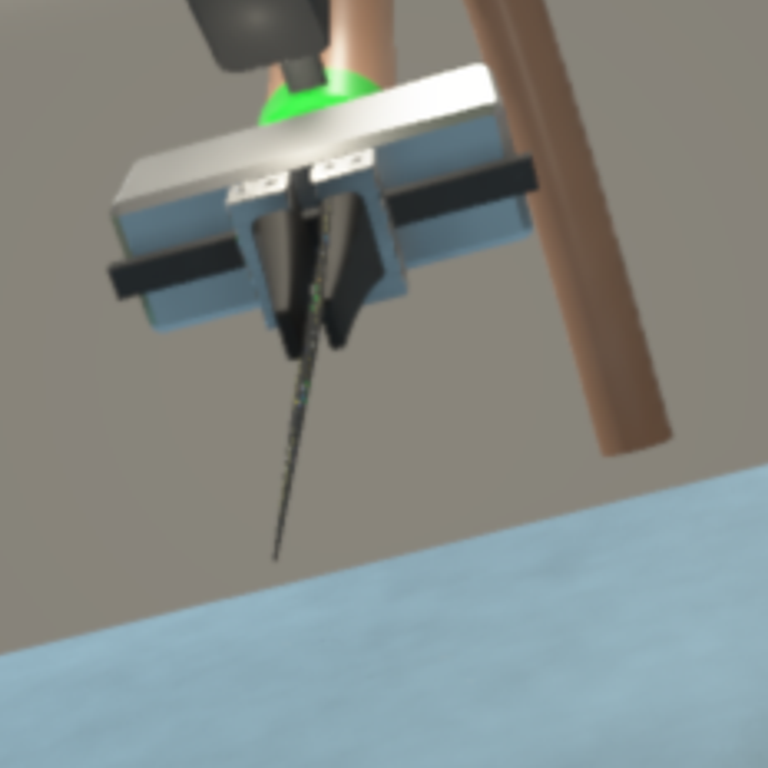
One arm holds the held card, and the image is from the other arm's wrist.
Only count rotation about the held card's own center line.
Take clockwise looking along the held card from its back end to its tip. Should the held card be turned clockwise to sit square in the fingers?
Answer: yes
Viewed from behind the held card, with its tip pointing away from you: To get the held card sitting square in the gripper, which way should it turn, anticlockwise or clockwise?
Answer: clockwise
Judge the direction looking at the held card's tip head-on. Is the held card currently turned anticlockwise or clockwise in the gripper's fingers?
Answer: clockwise
